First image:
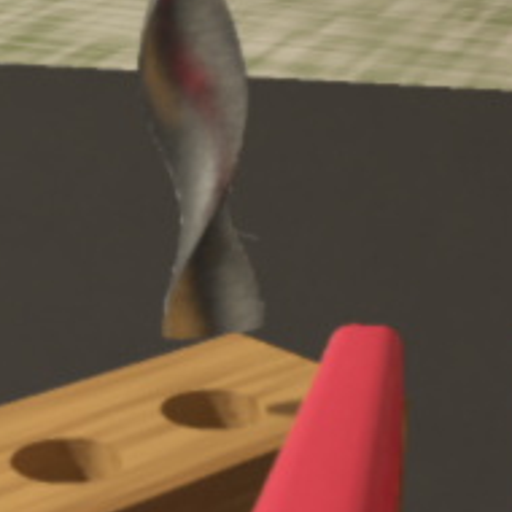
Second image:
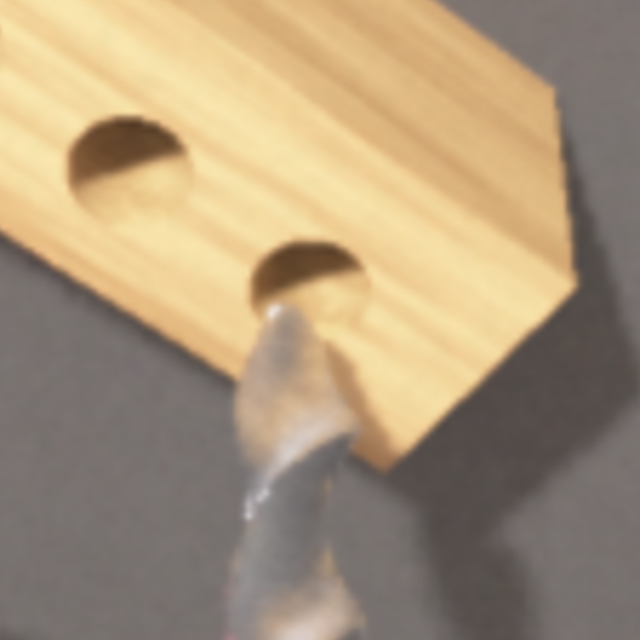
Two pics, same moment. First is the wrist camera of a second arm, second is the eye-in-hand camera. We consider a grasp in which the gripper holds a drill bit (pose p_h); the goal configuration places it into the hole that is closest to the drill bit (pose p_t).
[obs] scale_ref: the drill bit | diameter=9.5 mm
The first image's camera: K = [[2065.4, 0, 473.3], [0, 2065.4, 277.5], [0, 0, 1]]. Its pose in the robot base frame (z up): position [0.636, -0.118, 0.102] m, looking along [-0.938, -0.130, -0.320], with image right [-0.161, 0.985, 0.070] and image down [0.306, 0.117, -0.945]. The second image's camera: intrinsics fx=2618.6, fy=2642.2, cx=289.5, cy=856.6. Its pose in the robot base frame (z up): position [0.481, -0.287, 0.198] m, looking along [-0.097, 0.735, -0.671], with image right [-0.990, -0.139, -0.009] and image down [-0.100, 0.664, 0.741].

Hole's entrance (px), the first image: x=213, y=409
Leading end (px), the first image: x=214, y=328
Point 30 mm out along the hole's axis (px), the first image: x=223, y=94
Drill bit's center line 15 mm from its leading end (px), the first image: x=200, y=169
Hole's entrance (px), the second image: x=310, y=291
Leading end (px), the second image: x=298, y=357
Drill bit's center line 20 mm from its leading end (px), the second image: x=296, y=505
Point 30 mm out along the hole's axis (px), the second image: x=308, y=547
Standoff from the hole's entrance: 8.3 mm
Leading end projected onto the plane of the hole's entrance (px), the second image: x=299, y=292
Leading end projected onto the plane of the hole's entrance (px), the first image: x=212, y=412
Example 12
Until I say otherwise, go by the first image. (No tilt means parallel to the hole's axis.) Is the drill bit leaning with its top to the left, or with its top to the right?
Top to the left
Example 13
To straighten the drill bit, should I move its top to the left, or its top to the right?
Top to the right
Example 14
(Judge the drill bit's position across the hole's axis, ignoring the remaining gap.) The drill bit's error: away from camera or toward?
Toward the camera.
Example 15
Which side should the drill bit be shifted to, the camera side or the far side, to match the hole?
The far side, 0.8 mm.
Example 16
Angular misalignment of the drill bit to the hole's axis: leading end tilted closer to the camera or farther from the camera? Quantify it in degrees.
1° closer
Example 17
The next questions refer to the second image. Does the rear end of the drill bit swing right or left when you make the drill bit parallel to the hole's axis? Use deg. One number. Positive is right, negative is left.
0
